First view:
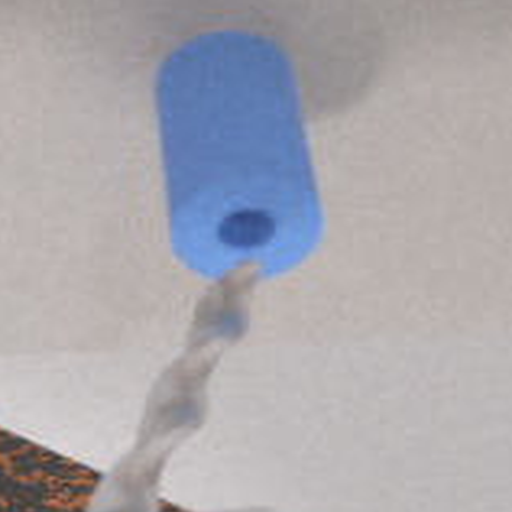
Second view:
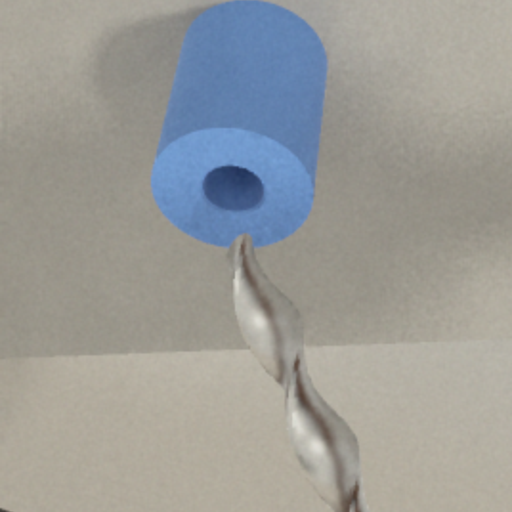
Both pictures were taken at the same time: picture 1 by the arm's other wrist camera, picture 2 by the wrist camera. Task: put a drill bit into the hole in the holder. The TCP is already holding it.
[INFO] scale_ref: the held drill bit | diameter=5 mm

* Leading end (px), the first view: (244, 278)
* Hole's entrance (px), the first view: (247, 231)
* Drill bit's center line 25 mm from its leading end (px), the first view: (152, 455)
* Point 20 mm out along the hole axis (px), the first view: (275, 409)
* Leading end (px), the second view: (239, 251)
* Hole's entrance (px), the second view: (233, 190)
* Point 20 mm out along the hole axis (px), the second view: (204, 357)
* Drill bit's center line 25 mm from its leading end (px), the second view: (348, 499)
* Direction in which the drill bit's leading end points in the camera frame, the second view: [-0.46, -0.78, 0.44]
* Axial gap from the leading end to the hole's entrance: 6.7 mm
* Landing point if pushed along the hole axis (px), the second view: (247, 200)
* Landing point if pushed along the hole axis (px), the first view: (236, 222)

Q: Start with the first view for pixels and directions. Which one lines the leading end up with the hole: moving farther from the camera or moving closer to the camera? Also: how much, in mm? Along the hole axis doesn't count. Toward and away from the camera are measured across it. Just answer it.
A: Farther, 1.4 mm

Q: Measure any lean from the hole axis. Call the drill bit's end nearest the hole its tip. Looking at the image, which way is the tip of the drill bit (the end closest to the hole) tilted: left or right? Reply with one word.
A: right

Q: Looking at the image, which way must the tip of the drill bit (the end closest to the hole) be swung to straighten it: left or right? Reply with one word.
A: left

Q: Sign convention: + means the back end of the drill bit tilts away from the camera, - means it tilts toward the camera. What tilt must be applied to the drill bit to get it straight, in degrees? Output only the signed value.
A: +19

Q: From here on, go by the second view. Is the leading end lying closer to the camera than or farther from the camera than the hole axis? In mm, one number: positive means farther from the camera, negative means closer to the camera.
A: +0.9

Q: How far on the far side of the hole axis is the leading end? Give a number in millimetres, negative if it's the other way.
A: +0.9

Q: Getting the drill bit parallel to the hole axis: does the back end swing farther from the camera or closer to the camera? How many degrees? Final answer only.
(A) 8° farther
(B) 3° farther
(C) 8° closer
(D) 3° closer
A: C

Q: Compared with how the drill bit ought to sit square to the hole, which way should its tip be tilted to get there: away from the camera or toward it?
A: Away from the camera

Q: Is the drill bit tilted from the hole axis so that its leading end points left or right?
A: Left

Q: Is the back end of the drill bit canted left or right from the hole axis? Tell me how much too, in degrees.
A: Right, 26°
